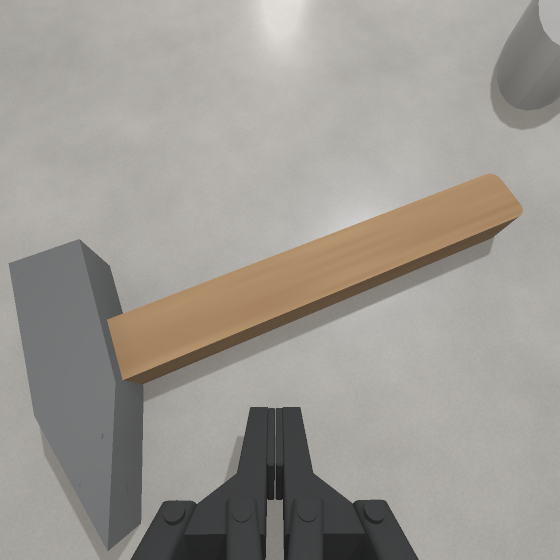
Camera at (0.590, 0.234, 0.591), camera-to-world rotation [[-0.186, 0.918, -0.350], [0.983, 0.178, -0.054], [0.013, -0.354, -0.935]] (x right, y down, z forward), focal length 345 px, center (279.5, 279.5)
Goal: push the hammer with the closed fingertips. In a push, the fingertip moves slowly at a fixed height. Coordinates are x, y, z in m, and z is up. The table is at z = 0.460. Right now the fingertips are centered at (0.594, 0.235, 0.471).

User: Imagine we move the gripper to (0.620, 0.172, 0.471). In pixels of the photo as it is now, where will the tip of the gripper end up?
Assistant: (55, 472)

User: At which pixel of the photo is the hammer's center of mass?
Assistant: (112, 347)

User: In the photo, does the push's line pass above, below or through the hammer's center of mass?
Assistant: Below it

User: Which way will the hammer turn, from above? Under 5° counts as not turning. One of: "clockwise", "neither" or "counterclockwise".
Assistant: clockwise

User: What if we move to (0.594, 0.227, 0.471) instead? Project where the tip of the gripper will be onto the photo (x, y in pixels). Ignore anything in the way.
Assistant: (250, 419)

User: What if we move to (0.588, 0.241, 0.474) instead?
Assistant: (296, 406)

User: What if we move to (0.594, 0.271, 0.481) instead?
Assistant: (396, 450)

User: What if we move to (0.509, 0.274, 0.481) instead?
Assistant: (421, 202)

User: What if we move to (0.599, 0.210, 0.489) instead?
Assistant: (179, 426)
